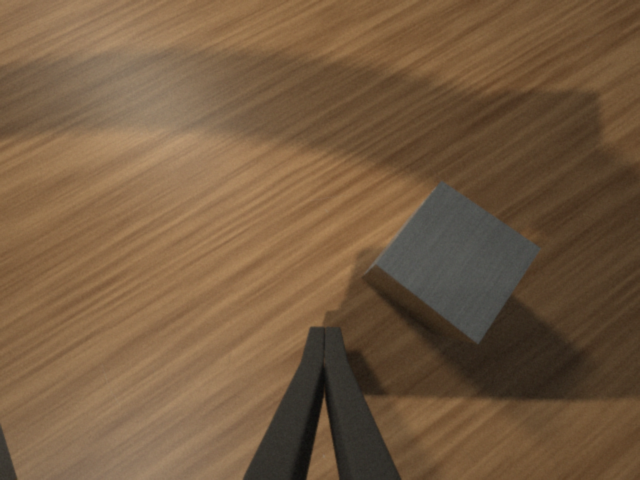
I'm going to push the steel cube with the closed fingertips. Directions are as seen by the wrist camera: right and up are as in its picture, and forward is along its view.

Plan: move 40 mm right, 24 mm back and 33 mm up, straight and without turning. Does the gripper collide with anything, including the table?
Yes
